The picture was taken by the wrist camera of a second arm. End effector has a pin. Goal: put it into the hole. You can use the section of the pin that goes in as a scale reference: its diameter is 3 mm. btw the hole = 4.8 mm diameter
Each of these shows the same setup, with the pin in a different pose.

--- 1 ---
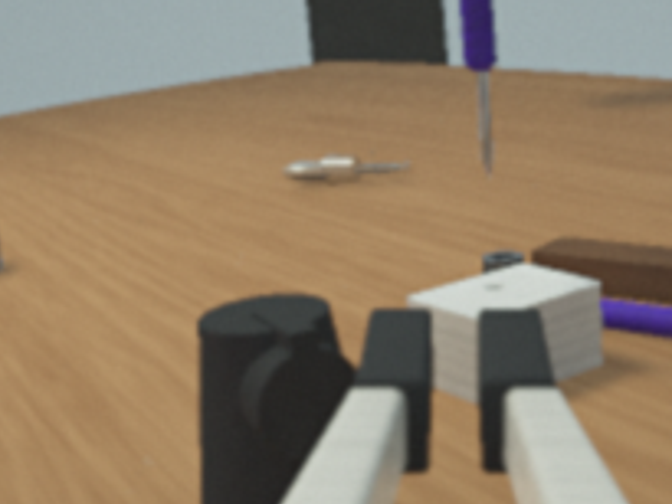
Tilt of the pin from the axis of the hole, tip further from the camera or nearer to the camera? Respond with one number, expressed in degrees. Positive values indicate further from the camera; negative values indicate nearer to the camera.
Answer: 0
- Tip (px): x=488, y=178

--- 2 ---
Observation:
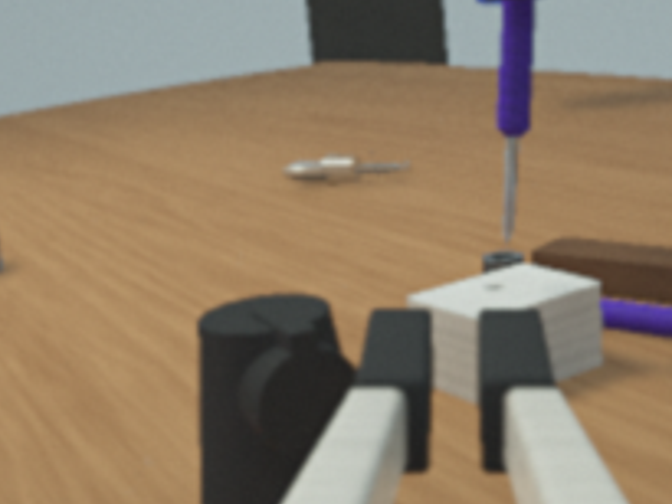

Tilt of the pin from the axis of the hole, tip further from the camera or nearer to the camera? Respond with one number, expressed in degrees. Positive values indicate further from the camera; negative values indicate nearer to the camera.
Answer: -9
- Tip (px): x=507, y=246
